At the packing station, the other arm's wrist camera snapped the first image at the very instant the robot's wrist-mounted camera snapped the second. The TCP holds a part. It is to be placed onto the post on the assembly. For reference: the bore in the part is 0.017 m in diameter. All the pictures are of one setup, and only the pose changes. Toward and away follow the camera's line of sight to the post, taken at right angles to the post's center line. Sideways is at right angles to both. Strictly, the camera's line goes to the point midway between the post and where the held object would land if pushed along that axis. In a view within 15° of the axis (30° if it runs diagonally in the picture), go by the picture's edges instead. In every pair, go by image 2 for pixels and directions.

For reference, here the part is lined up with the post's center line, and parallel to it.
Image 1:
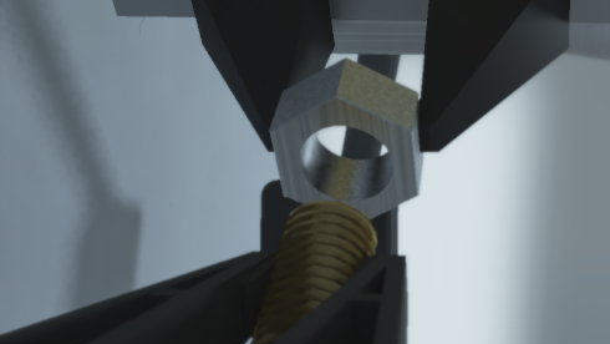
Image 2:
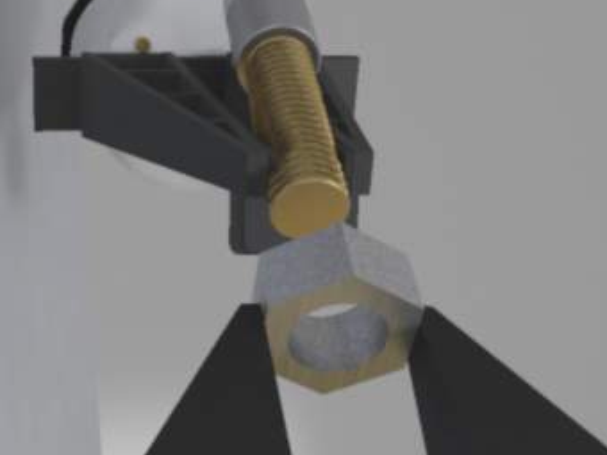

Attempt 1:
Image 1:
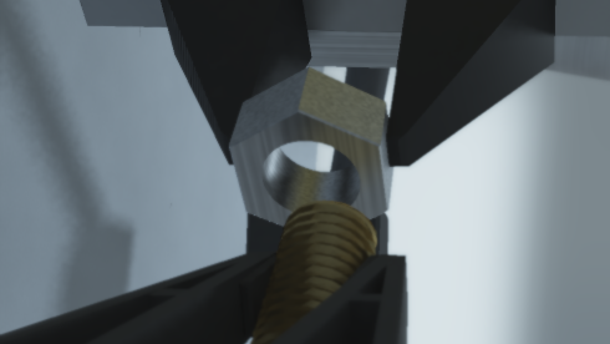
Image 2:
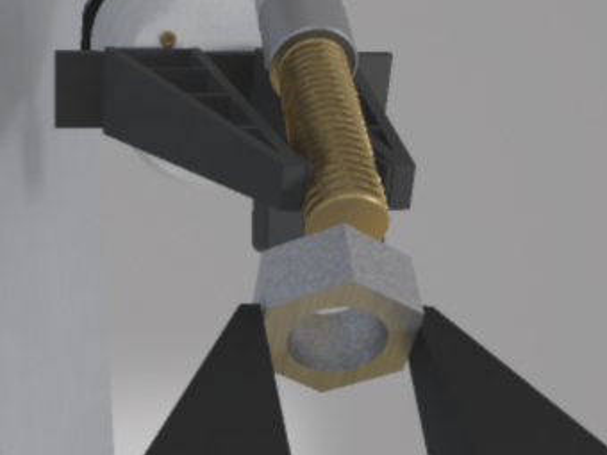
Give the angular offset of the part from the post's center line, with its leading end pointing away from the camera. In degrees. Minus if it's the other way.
-1
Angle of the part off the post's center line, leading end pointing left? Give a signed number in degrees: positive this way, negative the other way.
-2
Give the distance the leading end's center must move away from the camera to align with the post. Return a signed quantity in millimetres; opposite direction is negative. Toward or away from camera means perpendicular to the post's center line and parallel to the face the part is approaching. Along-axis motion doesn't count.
-1.0
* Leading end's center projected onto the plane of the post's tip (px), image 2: [319, 237]
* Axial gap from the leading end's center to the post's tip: 11.9 mm

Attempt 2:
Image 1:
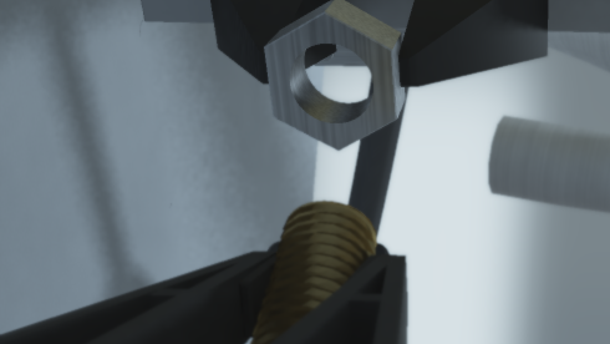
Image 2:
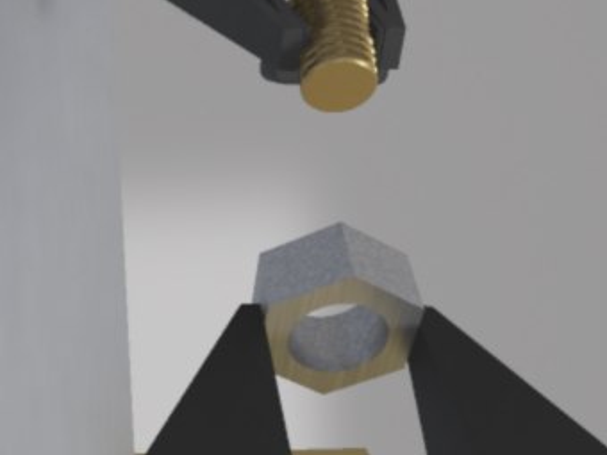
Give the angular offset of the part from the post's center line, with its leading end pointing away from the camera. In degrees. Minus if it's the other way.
+12
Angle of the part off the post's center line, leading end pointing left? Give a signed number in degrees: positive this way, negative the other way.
+5
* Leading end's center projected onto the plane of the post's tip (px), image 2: [307, 90]
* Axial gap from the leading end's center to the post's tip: 47.1 mm

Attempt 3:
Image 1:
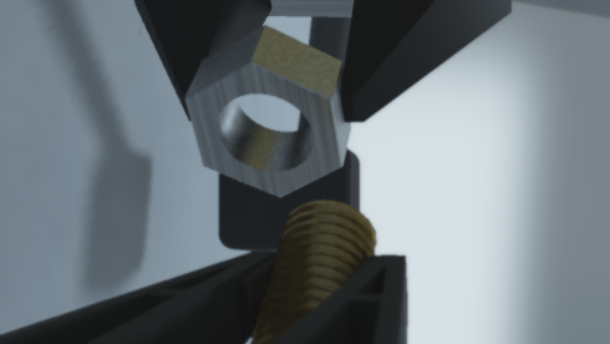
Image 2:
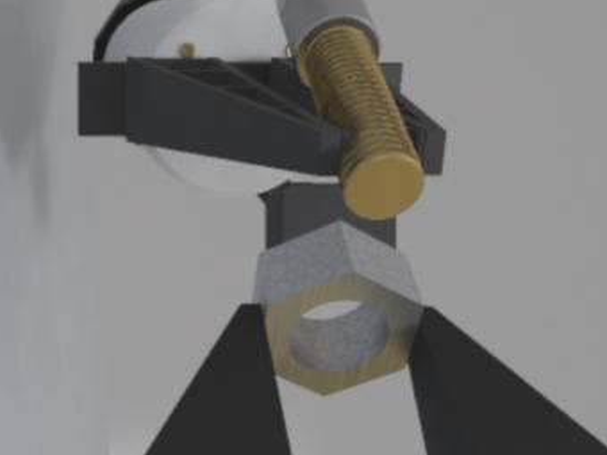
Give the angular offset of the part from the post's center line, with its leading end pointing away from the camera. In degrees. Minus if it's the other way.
0
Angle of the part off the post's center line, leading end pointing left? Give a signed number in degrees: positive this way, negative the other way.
0
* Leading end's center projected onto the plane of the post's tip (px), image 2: [307, 210]
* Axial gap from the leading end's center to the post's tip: 22.2 mm

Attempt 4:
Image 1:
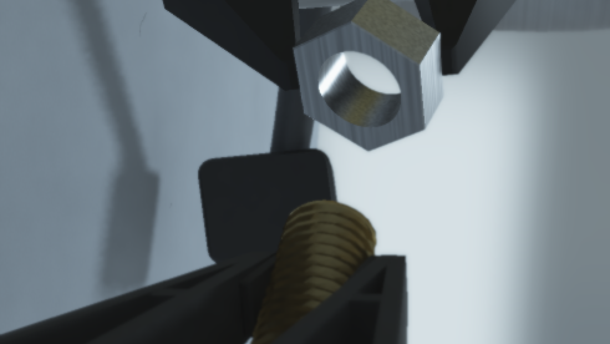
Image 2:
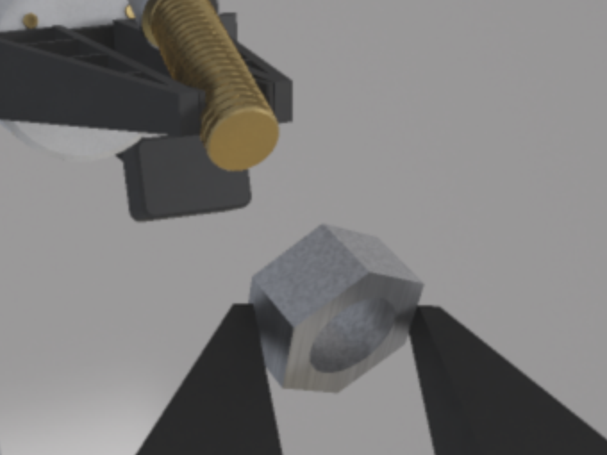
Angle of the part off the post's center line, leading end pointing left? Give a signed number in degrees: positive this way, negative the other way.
+12
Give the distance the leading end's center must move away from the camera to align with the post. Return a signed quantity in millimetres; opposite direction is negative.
-4.1
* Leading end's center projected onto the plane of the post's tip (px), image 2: [244, 158]
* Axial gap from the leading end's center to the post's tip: 39.5 mm
